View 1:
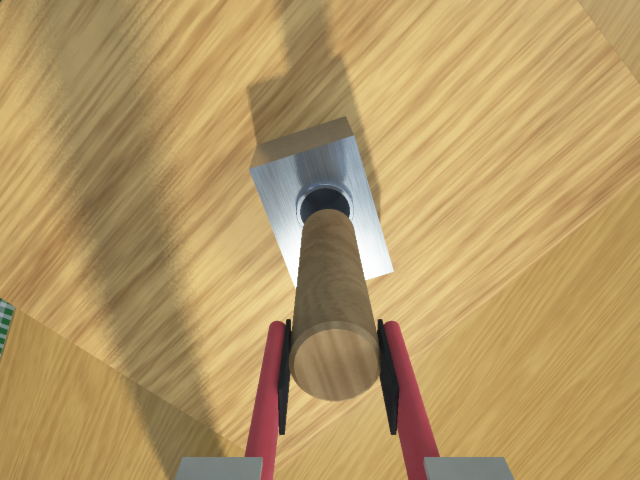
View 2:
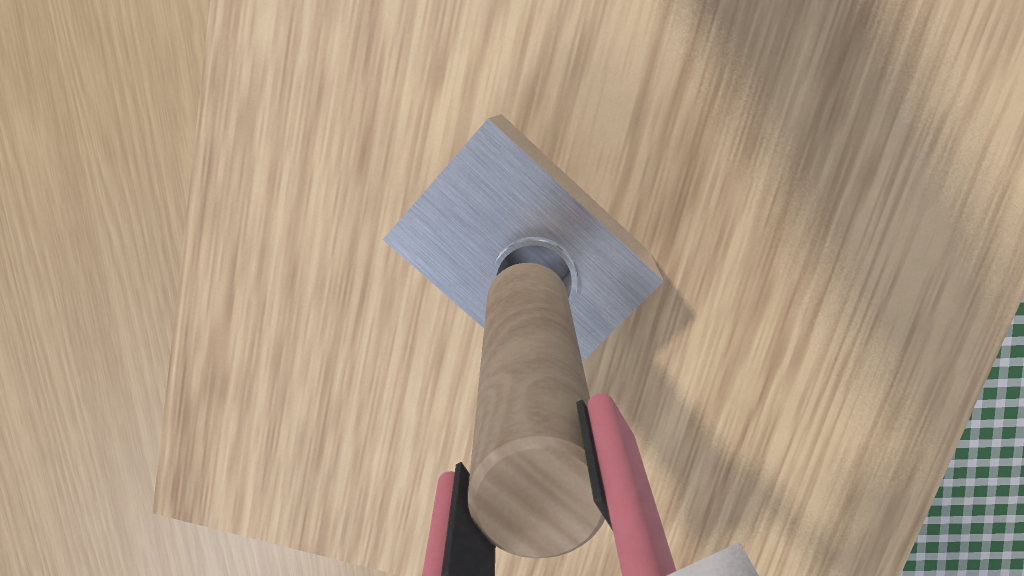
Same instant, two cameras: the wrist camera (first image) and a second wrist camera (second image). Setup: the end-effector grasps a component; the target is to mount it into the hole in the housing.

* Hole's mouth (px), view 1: (325,211)
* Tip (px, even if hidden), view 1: (328,233)
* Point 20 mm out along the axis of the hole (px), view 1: (326,226)
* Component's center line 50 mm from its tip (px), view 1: (330,275)
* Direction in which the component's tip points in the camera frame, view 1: [0.00, -0.32, 0.95]
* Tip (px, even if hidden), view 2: (527,300)
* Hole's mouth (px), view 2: (533,282)
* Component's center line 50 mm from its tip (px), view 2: (531,364)
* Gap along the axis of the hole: 25.5 mm
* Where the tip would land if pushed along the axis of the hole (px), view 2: (531,280)
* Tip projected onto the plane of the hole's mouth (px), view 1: (325,213)
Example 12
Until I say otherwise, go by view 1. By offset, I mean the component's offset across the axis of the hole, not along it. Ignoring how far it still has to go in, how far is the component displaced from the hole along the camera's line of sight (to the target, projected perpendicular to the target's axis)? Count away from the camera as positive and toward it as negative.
+1.1 mm
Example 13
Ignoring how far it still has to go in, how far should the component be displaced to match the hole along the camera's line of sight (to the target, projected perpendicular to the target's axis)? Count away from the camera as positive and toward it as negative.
-1.1 mm
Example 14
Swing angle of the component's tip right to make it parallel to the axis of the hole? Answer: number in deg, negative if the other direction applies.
-1
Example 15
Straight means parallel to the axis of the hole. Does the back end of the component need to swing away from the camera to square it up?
Yes
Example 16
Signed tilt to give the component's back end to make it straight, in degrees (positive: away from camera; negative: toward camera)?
+6°
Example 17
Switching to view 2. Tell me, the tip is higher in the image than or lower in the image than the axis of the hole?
Higher
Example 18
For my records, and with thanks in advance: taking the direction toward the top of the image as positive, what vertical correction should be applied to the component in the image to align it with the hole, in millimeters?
-0.7 mm
